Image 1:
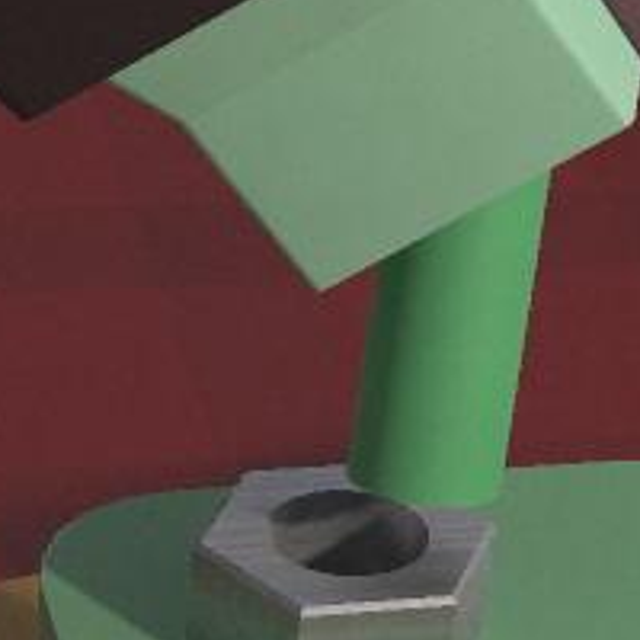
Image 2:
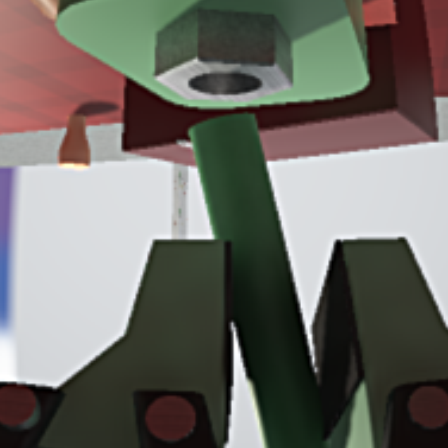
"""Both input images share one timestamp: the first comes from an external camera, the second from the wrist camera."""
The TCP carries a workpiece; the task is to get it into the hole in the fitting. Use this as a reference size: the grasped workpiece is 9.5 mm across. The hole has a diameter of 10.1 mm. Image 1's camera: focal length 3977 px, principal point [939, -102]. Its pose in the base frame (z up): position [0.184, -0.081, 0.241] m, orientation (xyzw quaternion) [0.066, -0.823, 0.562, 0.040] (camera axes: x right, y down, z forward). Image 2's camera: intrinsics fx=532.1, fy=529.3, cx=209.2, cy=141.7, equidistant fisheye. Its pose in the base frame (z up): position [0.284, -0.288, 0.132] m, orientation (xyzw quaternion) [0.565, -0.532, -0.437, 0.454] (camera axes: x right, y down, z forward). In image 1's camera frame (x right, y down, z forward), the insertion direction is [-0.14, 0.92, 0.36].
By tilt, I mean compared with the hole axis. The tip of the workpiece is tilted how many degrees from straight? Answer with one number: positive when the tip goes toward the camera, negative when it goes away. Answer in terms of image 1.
+13.3°

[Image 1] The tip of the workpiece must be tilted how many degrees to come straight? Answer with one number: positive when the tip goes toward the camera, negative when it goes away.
-13.3°

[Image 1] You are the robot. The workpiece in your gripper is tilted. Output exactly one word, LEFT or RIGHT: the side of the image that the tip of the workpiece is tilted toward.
LEFT

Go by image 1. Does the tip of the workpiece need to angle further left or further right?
Further right
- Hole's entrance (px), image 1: [347, 532]
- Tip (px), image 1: [423, 481]
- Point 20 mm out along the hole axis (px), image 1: [376, 244]
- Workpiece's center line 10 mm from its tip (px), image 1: [447, 324]
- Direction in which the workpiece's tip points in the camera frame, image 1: [-0.17, 0.98, 0.14]
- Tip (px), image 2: [221, 123]
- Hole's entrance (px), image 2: [225, 84]
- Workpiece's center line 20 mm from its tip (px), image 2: [254, 263]
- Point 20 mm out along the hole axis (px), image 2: [224, 233]
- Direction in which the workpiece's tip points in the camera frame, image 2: [-0.22, -0.96, 0.18]
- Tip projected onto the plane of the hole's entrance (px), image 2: [222, 93]
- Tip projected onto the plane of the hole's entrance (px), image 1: [416, 544]

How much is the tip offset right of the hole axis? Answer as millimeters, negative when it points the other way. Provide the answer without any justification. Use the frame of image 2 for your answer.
-0.4

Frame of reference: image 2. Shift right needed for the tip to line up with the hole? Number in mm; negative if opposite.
+0.4

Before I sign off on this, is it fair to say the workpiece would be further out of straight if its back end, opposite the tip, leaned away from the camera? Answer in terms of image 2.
Yes
